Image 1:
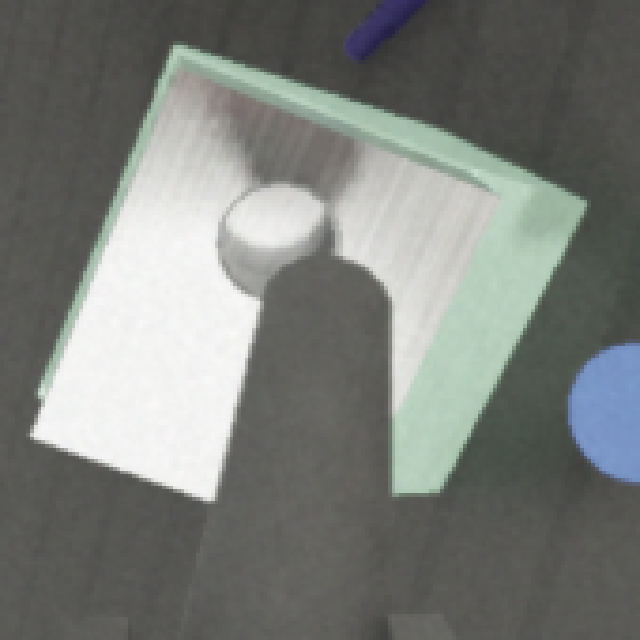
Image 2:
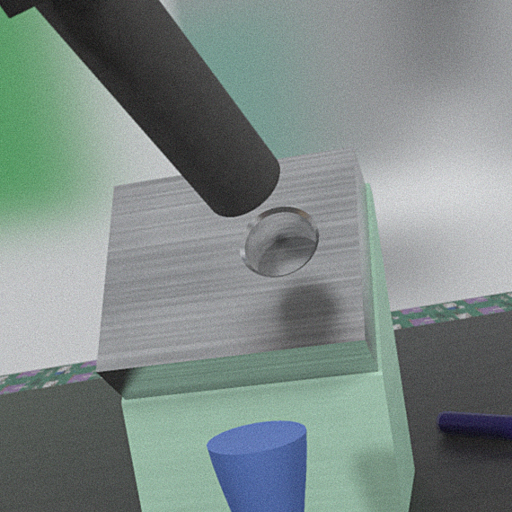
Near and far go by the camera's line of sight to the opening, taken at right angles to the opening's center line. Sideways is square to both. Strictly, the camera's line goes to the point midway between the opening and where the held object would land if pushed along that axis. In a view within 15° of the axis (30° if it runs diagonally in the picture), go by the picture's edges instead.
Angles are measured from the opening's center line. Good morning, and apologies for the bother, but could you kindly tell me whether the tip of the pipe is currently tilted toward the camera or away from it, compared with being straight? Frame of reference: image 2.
Toward
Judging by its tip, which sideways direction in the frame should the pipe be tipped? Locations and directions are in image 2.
Left
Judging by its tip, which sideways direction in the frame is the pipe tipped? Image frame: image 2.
Right
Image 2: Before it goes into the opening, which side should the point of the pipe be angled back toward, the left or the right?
It should be angled back toward the left.
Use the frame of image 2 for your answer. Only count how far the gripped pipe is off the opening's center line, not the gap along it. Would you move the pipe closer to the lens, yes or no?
No
